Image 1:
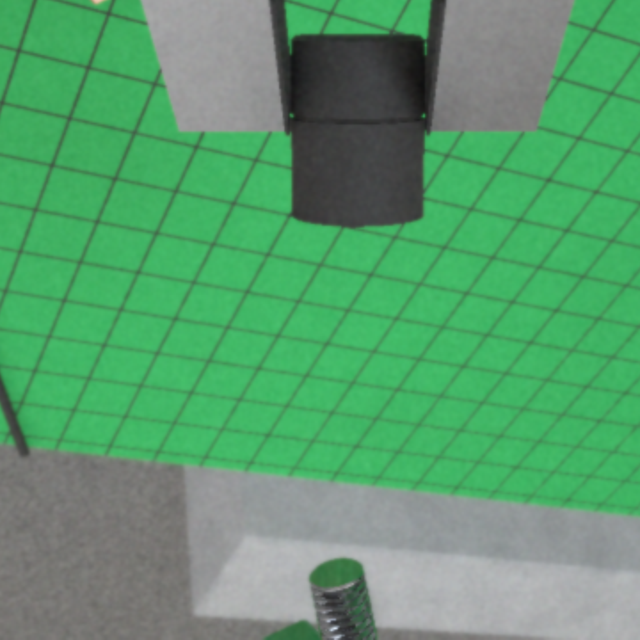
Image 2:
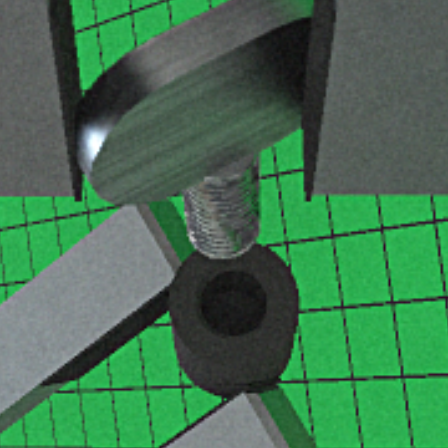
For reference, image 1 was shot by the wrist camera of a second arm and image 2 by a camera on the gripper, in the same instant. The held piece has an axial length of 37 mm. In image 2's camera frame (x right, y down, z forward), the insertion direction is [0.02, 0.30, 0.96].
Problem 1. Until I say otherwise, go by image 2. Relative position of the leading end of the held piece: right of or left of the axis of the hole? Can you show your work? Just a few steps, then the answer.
Tip at (223, 227), hole at (233, 301)
Gap along the axis ≈ 49.3 mm
Pushed straight in, it lands at (224, 331)
Its miss has a component of 9.3 px left
Scale that way ≈ 7.44 px/mm
Offset = 9.3 / 7.44 = 1.2 mm
Final answer: left
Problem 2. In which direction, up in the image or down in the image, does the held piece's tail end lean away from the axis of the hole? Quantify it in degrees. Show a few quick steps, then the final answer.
Tip at (223, 227)
30 mm back along its center line: (214, 73)
If it were straight, that would be at (221, 130)
The difference has a component of 59.9 px up in the image
At about 10.56 px/mm, that's 59.9 / 10.56 = 5.7 mm
Its tail end leans asin(5.7 / 30) = 11° that way, so its tip points down in the image
Final answer: up, 11°
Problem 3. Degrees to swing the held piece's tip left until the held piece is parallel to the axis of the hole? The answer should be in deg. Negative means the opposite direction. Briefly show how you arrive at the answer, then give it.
Tip at (223, 227)
30 mm back along its center line: (214, 73)
If it were straight, that would be at (221, 130)
The difference has a component of 6.7 px left
At about 11.27 px/mm, that's 6.7 / 11.27 = 0.6 mm
Its tail end leans asin(0.6 / 30) = 1° that way, so its tip points right
Final answer: 1
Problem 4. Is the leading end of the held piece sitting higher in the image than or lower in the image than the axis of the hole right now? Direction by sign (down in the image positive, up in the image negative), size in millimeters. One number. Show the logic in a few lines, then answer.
Tip at (223, 227), hole at (233, 301)
Gap along the axis ≈ 49.3 mm
Pushed straight in, it lands at (224, 331)
Its miss has a component of 30.1 px down in the image
Scale that way ≈ 7.26 px/mm
Offset = 30.1 / 7.26 = 4.1 mm
Final answer: 4.1
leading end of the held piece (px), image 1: (336, 572)
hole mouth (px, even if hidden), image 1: (357, 214)
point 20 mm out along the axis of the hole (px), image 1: (357, 359)
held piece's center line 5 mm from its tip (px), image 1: (342, 604)
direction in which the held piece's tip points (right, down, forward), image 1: [-0.17, -0.96, -0.21]
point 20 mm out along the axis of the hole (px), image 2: (234, 262)
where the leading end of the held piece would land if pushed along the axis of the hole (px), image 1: (335, 219)
